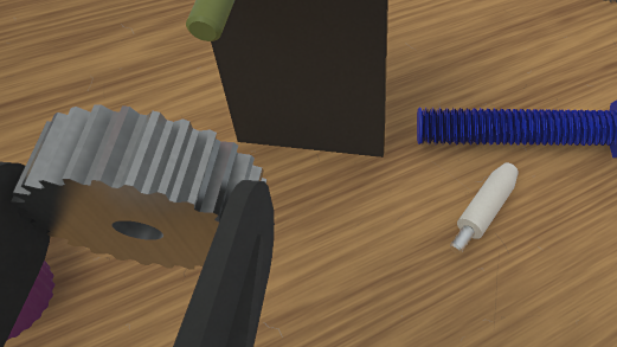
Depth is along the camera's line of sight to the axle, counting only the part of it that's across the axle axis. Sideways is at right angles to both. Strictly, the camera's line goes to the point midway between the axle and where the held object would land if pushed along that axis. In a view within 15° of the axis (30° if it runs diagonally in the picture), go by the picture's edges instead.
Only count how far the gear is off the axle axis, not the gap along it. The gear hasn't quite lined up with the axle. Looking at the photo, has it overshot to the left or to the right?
It has overshot to the right.
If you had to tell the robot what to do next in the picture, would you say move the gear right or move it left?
I'd say move it left.
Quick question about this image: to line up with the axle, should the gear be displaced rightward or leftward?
It should be displaced leftward.
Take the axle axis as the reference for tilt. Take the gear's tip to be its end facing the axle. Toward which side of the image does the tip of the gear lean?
Left
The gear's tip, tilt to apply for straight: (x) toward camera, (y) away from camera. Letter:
y
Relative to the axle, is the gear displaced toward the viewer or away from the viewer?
Away from the viewer
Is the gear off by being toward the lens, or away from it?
Away from the lens, 2.3 mm.
